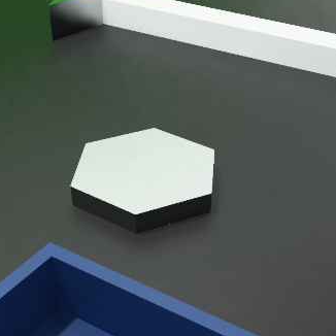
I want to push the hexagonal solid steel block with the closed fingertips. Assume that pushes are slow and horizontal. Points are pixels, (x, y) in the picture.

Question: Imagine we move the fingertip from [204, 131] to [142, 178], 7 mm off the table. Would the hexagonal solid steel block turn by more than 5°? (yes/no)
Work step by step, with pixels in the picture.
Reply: In the picture, it goes mostly left.
The center of mass is at [146, 176].
The push's line passes through the center of mass.
Pushing left, through the center of mass, slides it with almost no turn.
Answer: no
